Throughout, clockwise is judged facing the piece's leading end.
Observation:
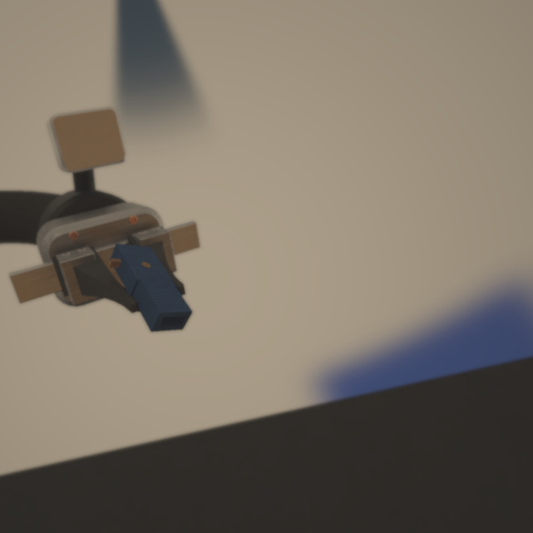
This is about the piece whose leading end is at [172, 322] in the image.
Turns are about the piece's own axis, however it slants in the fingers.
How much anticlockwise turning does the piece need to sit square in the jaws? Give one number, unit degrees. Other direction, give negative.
25

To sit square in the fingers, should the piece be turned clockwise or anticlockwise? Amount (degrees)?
Anticlockwise, 25°
